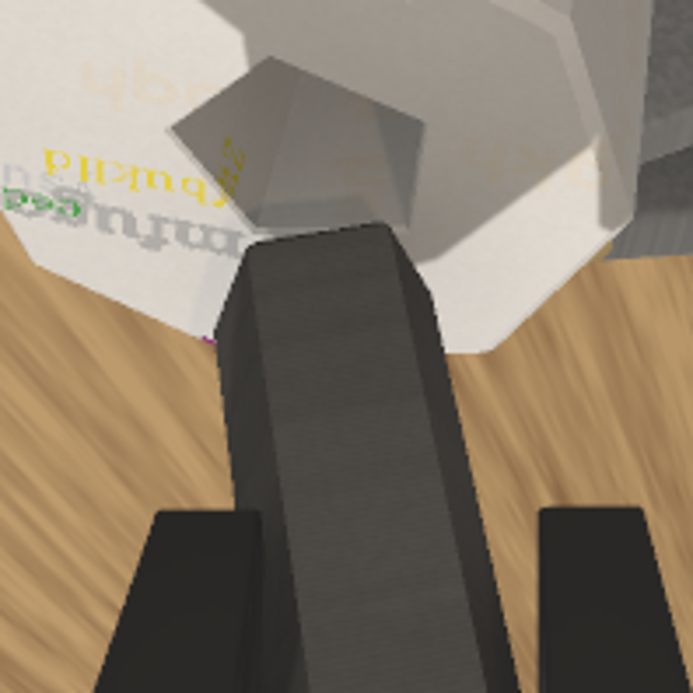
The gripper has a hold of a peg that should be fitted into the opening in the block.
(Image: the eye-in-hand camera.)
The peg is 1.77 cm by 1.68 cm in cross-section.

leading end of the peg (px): [320, 280]
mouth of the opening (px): [304, 157]
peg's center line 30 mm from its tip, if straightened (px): [231, 639]
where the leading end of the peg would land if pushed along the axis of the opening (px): [331, 235]
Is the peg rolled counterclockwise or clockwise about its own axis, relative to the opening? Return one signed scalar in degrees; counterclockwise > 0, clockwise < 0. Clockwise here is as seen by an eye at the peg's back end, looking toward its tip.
+25
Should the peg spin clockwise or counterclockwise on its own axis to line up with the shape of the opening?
clockwise
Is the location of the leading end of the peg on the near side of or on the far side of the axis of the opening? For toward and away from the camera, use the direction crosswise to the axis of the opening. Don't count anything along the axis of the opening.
far side
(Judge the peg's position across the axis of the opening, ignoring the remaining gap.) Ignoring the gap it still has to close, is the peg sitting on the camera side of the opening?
No
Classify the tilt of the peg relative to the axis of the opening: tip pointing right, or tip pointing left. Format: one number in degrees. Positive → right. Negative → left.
-20
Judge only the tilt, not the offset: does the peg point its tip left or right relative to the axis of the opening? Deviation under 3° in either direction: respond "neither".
left
